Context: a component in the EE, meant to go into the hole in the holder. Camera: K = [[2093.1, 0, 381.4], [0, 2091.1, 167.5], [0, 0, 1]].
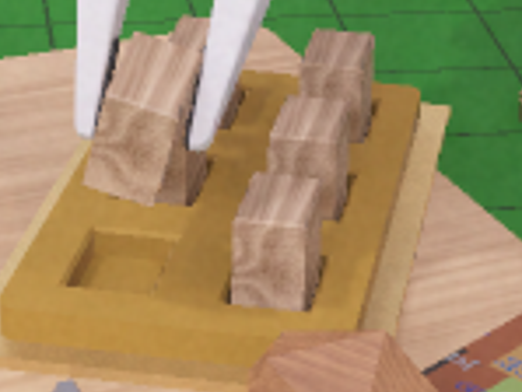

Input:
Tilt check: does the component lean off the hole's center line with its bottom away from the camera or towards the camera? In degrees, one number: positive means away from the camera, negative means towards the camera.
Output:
16

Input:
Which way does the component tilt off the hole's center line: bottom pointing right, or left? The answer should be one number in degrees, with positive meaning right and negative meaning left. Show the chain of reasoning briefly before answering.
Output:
Bottom at (131, 164)
30 mm back along its center line: (153, 84)
If it were straight, that would be at (131, 66)
The difference has a component of 22.1 px right
At about 3.69 px/mm, that's 22.1 / 3.69 = 6.0 mm
Its back end leans asin(6.0 / 30) = 12° that way, so its bottom points left
=> -12

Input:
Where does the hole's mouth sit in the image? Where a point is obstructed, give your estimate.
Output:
(121, 259)

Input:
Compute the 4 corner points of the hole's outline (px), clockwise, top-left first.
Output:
(94, 227), (175, 236), (148, 292), (63, 283)

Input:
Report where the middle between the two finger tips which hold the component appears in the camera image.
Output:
(140, 142)

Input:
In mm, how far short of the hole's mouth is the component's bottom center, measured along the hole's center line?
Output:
32.9 mm

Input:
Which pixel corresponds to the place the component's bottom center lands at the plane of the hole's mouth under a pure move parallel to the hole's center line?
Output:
(131, 267)
